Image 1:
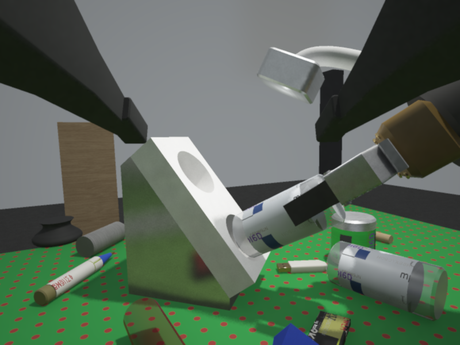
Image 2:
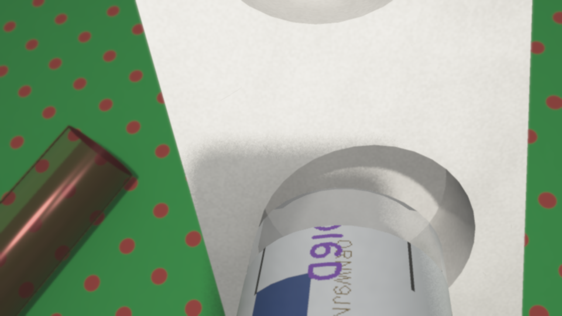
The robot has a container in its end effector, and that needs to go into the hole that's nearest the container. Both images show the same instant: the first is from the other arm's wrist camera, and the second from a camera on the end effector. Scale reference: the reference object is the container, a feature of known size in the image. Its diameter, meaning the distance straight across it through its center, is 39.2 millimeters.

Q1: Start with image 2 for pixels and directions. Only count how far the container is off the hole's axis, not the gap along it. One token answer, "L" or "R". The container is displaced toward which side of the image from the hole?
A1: L
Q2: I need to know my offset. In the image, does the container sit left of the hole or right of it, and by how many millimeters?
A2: Left of it, 4.6 mm
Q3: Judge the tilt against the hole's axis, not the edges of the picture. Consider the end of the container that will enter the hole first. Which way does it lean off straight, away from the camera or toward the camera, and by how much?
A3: Toward the camera, 7°
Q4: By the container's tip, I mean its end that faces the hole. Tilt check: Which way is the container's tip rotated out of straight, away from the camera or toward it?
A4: The tip is rotated 7° toward the camera.
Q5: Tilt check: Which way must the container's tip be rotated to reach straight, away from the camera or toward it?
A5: The tip must be rotated 7° away from the camera.
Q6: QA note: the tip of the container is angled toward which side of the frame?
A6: Right
